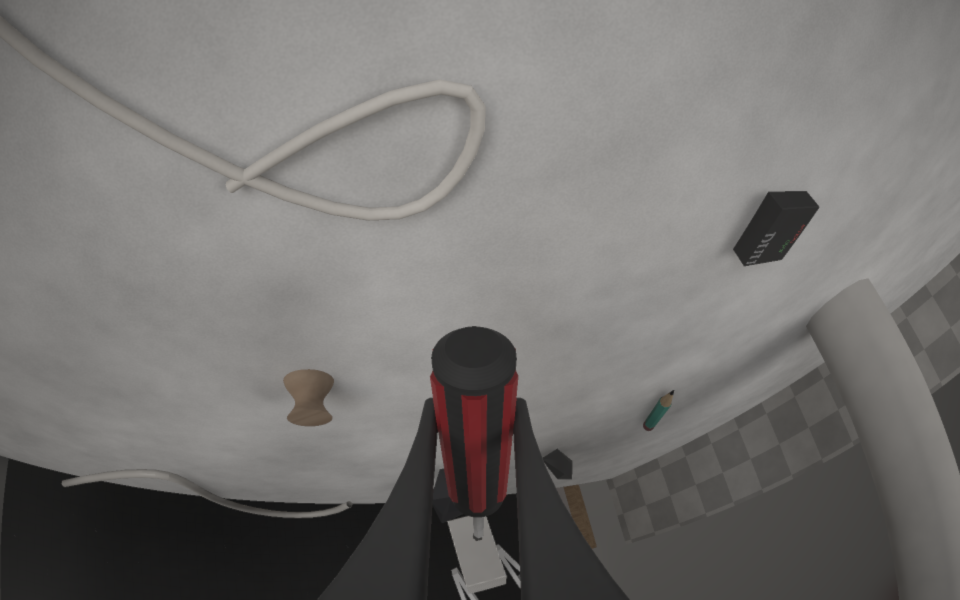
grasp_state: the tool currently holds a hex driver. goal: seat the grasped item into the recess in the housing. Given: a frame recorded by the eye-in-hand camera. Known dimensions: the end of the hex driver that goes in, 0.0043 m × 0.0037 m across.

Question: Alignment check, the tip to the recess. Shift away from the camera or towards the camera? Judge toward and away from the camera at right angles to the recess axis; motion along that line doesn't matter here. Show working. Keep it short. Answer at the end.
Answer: Tip at [478, 533], recess at [477, 536]
Gap along the axis ≈ 11.4 mm
Pushed straight in, it lands at [479, 541]
Its miss has a component of 6.0 px towards the camera
Scale that way ≈ 2.05 px/mm
Offset = 6.0 / 2.05 = 2.9 mm
Final answer: away
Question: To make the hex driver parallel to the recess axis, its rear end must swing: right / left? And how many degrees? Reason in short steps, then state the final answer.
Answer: Tip at [478, 533]
50 mm back along its center line: [477, 486]
If it were straight, that would be at [473, 484]
The difference has a component of 3.8 px right
At about 3.13 px/mm, that's 3.8 / 3.13 = 1.2 mm
Its rear end leans asin(1.2 / 50) = 1° that way, so its tip points left
Final answer: 1° left
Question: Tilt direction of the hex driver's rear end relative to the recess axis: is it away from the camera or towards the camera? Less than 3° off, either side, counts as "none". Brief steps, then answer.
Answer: If it were straight, the hex driver would be seen about 19° from end-on
It's seen about 18° from end-on
Its rear end leans 19 - 18 = 1° towards the camera, so its tip points away from the camera
Final answer: none
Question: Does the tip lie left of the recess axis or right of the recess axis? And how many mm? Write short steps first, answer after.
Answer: Tip at [478, 533], recess at [477, 536]
Gap along the axis ≈ 11.4 mm
Pushed straight in, it lands at [479, 541]
Its miss has a component of 1.3 px right
Scale that way ≈ 2.27 px/mm
Offset = 1.3 / 2.27 = 0.6 mm
Final answer: 0.6 mm right
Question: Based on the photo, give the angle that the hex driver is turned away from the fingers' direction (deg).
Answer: 89
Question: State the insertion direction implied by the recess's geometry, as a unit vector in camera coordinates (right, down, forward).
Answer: [0.03, 0.77, 0.64]
